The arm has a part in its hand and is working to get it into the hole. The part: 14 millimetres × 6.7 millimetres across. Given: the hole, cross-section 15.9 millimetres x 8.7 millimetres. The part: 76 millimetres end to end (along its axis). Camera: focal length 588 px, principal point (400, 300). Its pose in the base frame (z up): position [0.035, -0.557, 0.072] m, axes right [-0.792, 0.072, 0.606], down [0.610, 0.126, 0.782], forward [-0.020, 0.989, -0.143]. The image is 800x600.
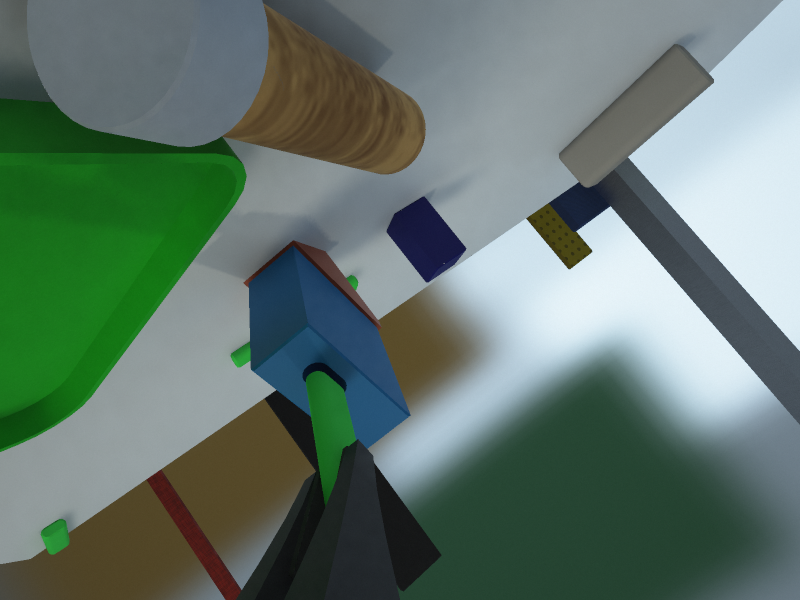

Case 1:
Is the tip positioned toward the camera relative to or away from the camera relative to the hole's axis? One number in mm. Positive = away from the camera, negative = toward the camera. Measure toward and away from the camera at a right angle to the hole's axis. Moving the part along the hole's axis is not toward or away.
-0.4
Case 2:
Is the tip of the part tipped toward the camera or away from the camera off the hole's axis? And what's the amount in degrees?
0°
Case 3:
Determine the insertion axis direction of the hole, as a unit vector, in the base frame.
[-0.12, 0.77, -0.63]
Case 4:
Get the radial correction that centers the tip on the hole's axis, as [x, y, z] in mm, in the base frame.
[0.0, 0.3, 0.4]
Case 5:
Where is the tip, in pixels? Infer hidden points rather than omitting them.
(324, 385)
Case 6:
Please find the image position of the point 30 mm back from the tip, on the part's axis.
(339, 454)
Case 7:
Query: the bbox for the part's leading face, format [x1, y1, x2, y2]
[308, 372, 340, 398]
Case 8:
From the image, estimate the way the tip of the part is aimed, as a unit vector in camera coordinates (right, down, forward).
[-0.23, -0.47, 0.85]
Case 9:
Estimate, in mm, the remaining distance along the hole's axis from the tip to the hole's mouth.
2.7 mm
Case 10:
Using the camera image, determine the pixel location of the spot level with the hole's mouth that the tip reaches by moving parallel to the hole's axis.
(323, 380)
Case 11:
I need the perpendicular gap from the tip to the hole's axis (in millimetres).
0.5 mm
